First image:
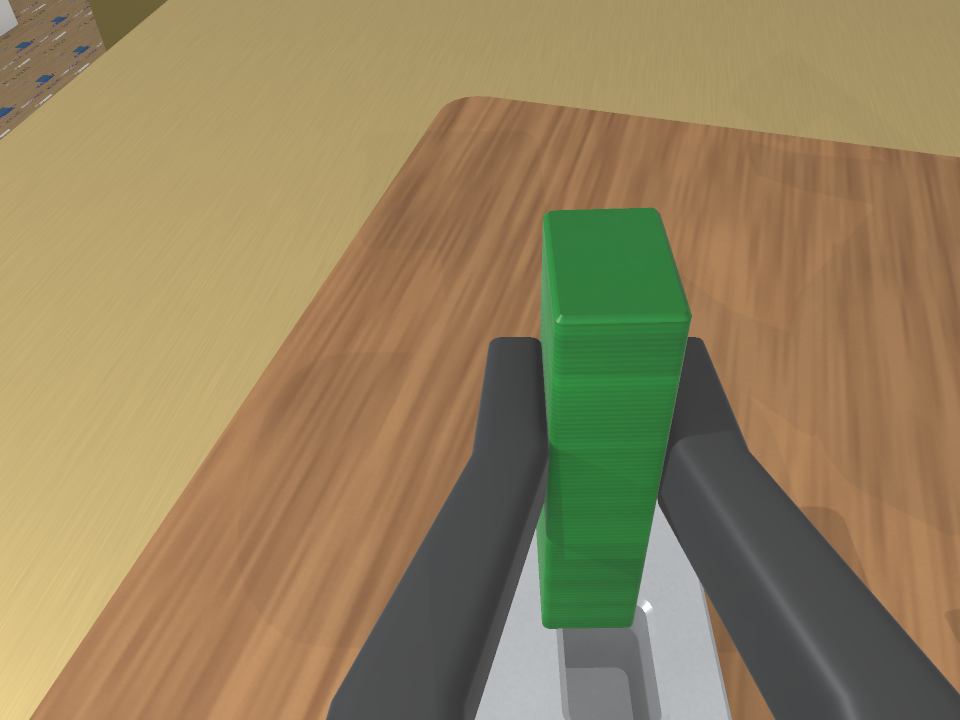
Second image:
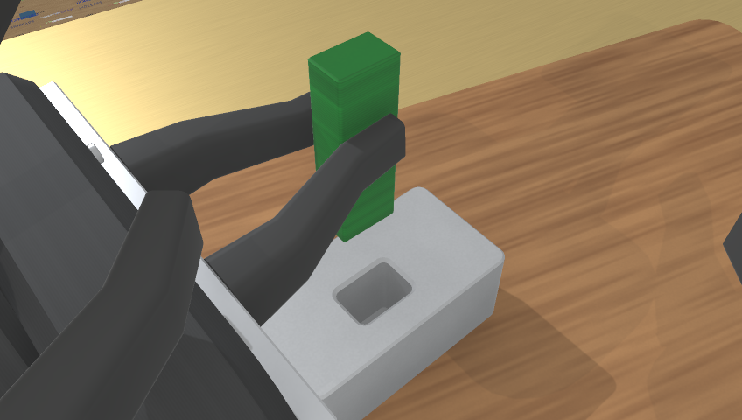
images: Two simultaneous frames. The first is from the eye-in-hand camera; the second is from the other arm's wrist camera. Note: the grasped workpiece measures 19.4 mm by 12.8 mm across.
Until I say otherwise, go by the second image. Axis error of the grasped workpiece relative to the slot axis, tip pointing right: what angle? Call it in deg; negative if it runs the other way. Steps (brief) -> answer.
Tip at (356,216)
50 mm back along its center line: (354,77)
If it were straight, that would be at (348,83)
The difference has a component of 6.3 px right
At about 4.07 px/mm, that's 6.3 / 4.07 = 1.5 mm
Its top leans asin(1.5 / 50) = 2° that way, so its tip points left
Answer: -2

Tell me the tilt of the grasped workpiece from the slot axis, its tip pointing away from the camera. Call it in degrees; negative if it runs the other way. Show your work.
If it were straight, the grasped workpiece would be seen about 40° from end-on
It's seen about 43° from end-on
Its top leans 43 - 40 = 3° farther from the camera, so its tip points closer to the camera
Answer: -3

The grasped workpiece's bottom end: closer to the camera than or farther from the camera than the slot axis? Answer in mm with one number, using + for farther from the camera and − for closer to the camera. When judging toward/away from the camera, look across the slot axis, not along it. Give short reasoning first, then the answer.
The second image: tip at (356,216), slot at (374,290)
The first image: tip at (581,570), slot at (610,659)
Let g be the gap along the axis, d the offset away from the second image's camera, and s the offset to the right in the second image
s ≈ -4.5 mm
In the second image it looks 22.3 mm out along the axis: 0.56 g + 0.83 d + 0.01 s = 22.3
In the first image it looks -7.1 mm across the axis (right is positive): -0.95 d + 0.31 s = -7.1
Solving: g = 31.0 mm, d = 6.0 mm
Answer: 6.0

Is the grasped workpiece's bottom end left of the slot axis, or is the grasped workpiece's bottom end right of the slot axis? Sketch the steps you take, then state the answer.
Tip at (356,216), slot at (374,290)
Gap along the axis ≈ 31.1 mm
Pushed straight in, it lands at (360,276)
Its miss has a component of 13.5 px left
Scale that way ≈ 3.01 px/mm
Offset = 13.5 / 3.01 = 4.5 mm
Answer: left

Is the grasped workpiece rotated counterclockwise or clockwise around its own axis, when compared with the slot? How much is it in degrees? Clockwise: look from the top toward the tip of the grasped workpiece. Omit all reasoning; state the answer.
0 degrees

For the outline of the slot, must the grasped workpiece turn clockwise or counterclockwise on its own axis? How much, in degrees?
0 degrees
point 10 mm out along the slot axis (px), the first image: (616,634)
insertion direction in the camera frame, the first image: [0.01, 0.70, 0.71]
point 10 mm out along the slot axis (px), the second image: (373,272)
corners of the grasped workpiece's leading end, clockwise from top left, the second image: (320,219), (367,191), (392,212), (344,242)
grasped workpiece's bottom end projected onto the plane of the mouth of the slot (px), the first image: (567,659)

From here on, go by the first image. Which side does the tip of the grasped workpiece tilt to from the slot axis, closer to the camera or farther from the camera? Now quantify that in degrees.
3 degrees closer

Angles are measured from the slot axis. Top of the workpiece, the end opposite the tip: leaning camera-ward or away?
Away

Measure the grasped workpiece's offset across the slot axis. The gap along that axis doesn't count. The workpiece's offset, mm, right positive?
-7.2 mm
